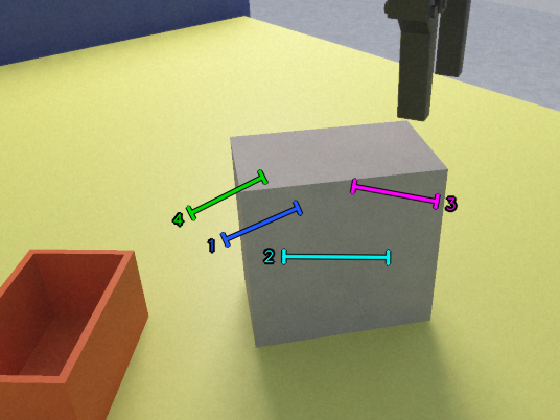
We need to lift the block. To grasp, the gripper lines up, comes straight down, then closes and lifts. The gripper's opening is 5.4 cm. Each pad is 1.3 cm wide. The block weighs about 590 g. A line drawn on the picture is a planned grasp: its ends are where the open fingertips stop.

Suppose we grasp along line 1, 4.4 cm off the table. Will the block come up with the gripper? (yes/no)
no
